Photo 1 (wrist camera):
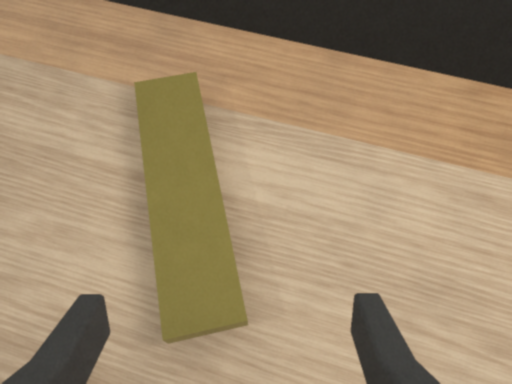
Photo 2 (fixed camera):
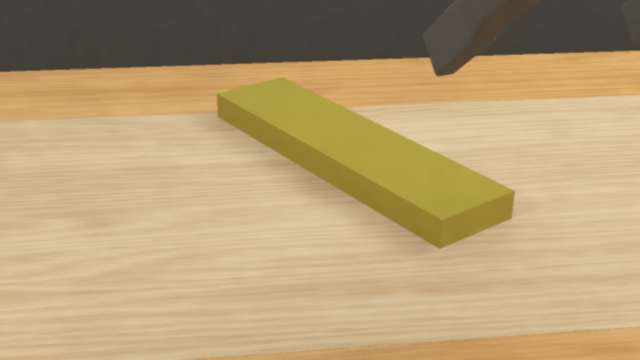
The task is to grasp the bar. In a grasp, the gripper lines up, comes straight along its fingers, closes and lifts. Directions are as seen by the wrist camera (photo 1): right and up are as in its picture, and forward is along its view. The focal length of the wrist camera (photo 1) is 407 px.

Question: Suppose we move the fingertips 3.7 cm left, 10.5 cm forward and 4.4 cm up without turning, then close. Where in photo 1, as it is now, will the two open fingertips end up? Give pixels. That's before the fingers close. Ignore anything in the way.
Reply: (110, 190) and (250, 189)

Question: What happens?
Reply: It's held firmly, and lifts cleanly.

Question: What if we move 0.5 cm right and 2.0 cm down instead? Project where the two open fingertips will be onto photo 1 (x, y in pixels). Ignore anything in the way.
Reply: (122, 371) and (367, 371)

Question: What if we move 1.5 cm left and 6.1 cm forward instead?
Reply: (121, 278) and (292, 277)
